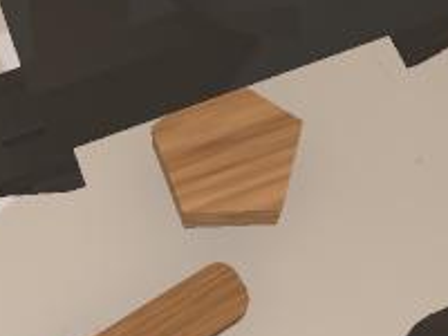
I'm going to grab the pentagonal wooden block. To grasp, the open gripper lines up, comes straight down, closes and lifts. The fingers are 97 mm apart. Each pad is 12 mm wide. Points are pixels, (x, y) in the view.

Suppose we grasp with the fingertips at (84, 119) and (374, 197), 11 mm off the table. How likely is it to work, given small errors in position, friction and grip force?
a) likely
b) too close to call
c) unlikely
a
